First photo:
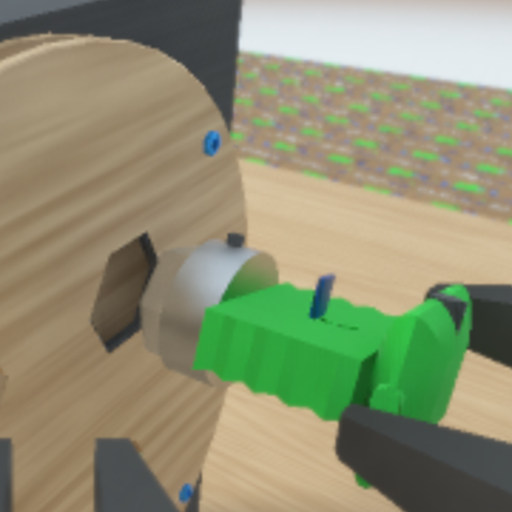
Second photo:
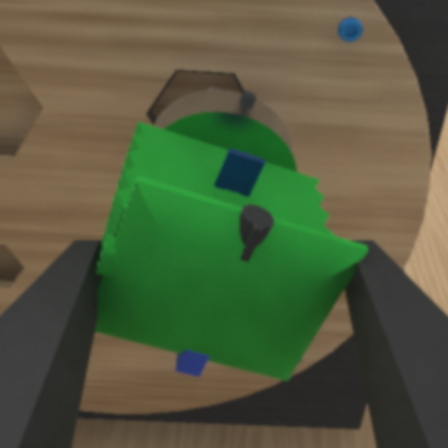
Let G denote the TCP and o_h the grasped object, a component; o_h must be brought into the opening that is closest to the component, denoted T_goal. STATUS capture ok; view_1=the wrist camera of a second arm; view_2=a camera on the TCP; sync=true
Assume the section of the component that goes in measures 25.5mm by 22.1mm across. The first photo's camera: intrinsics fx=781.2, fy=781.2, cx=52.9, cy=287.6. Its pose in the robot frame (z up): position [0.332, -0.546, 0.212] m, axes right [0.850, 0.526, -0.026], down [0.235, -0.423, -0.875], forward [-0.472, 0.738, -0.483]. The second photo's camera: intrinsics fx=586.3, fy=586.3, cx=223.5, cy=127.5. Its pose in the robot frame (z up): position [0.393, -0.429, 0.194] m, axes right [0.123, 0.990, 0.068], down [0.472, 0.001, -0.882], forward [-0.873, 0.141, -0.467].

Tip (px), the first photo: (168, 295)
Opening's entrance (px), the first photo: (127, 293)
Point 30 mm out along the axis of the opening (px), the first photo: (257, 337)
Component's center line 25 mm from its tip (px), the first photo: (278, 332)
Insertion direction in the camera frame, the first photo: [-0.78, -0.28, 0.56]
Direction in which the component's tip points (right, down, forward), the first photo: [-0.78, -0.29, 0.56]
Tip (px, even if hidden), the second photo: (221, 133)
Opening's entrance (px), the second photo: (202, 117)
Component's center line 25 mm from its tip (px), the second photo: (221, 194)
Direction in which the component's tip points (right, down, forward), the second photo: [0.00, -0.47, 0.88]
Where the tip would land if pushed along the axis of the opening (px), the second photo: (221, 119)
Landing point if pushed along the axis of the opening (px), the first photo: (139, 286)

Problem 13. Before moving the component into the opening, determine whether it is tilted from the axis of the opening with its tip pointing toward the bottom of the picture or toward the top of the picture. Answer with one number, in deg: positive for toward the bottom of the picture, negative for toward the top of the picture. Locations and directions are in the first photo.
0

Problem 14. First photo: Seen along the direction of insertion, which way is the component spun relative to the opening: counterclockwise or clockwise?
It's spun clockwise.

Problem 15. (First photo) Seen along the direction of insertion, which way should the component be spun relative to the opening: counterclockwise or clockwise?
It should be spun counterclockwise.

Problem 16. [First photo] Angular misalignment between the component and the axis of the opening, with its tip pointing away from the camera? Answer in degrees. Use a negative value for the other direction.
0

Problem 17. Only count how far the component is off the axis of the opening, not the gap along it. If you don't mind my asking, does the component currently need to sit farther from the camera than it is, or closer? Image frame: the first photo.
closer

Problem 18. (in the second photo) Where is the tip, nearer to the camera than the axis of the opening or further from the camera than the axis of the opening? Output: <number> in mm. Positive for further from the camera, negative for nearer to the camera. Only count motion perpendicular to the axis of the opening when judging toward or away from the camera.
0.5
